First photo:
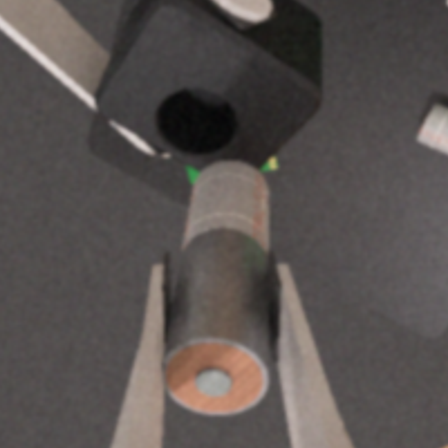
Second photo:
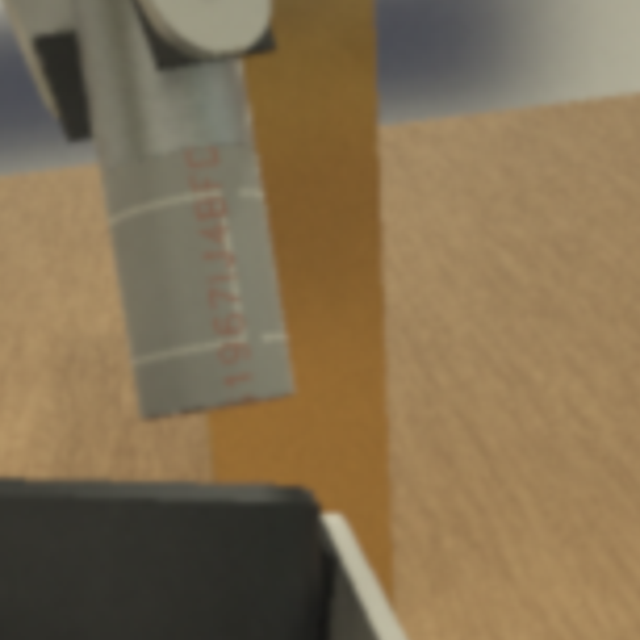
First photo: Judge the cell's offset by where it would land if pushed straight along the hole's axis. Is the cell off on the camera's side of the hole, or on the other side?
the other side

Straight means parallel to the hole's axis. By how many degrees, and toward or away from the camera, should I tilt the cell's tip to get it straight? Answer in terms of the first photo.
11 degrees, toward the camera.

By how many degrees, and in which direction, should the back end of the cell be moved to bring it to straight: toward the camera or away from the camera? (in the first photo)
11°, away from the camera

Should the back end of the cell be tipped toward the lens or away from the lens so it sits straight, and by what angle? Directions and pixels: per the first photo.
Away from the lens, 11°

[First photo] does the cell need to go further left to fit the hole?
yes

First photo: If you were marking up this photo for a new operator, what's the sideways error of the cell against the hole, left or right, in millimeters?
Right, 12.8 mm
